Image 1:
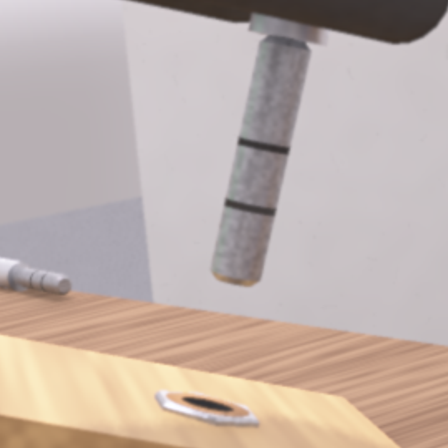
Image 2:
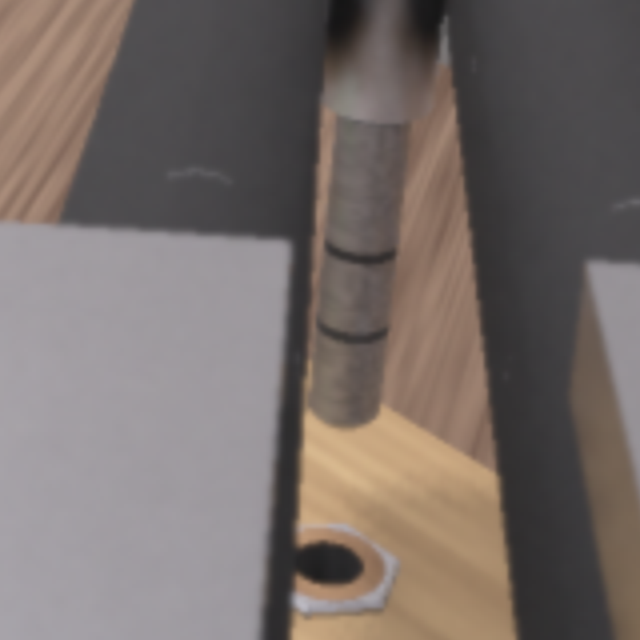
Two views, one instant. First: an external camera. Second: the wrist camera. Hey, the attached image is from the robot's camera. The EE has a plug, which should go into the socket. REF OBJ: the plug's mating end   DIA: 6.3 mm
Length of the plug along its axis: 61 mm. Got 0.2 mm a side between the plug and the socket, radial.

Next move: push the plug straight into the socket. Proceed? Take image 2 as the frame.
Yes. It's lined up and straight, so slide it straight in.
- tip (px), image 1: (233, 282)
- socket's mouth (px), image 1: (207, 404)
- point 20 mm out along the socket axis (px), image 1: (242, 247)
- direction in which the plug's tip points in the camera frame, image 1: [-0.19, 0.97, 0.16]
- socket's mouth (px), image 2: (327, 563)
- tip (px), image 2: (342, 415)
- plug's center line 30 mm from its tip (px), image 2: (375, 100)
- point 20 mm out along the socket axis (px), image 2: (347, 370)
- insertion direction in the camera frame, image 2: [-0.07, 0.94, 0.33]
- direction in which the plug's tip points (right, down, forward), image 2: [-0.07, 0.94, 0.33]
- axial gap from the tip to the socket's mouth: 15.5 mm
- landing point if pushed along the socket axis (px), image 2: (327, 564)
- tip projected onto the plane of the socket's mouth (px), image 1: (206, 404)
